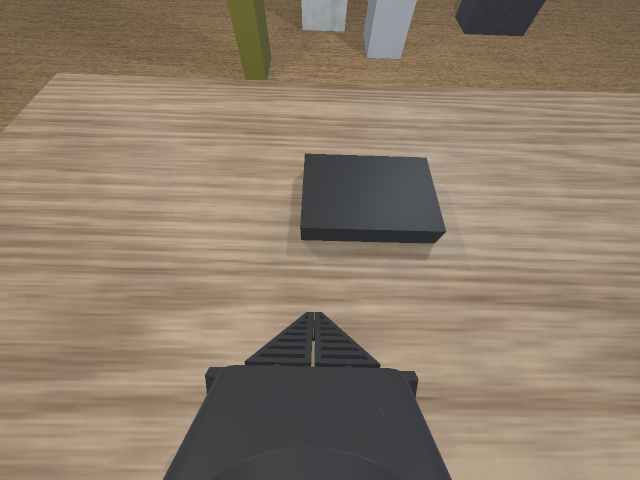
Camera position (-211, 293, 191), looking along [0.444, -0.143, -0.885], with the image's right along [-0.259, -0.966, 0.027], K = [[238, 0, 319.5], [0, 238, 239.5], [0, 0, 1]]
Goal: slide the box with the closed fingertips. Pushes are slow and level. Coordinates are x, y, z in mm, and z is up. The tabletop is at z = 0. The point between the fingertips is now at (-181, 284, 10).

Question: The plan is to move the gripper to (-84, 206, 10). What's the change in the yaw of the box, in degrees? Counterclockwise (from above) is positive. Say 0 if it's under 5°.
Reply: 0

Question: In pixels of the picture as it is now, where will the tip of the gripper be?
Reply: (368, 194)

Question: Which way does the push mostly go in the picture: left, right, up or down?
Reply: up

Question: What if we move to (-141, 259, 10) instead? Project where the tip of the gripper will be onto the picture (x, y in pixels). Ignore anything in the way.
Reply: (332, 260)

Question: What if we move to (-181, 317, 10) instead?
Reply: (269, 329)

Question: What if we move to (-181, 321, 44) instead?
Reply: (253, 323)

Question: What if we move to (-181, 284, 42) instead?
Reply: (314, 308)
